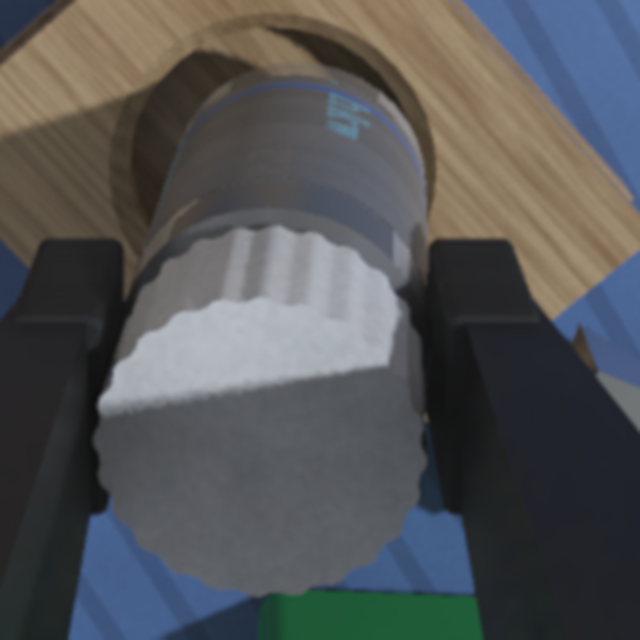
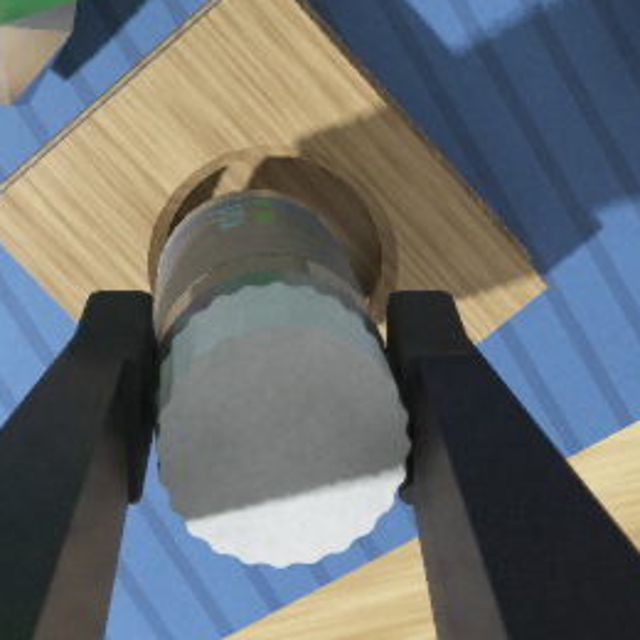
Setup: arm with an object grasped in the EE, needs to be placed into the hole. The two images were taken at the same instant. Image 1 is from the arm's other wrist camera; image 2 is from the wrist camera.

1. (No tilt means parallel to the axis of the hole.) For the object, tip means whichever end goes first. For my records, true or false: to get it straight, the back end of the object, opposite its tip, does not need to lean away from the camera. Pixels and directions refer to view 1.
True
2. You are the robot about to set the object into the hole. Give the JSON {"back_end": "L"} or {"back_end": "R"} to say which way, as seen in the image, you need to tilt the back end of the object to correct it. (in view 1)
{"back_end": "R"}
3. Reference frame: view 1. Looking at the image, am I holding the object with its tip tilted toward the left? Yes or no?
No
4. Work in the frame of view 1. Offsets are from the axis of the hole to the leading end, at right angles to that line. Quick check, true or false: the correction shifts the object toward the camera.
False
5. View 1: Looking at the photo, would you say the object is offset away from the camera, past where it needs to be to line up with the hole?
No
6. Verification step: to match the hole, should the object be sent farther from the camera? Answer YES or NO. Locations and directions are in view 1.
YES
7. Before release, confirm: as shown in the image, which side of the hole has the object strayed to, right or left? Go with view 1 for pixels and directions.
Right
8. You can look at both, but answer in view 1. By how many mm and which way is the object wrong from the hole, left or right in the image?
2.8 mm right
